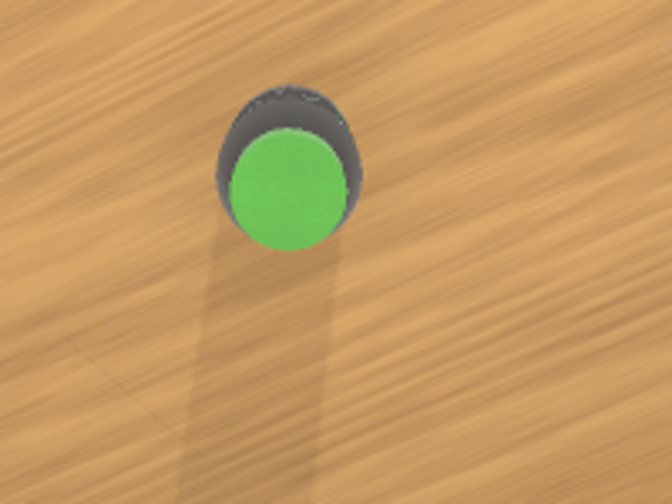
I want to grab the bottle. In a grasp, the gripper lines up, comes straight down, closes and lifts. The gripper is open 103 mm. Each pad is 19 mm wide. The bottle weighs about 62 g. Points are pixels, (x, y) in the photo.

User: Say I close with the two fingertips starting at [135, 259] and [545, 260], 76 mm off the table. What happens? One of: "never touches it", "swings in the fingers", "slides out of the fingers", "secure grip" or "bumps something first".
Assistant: slides out of the fingers
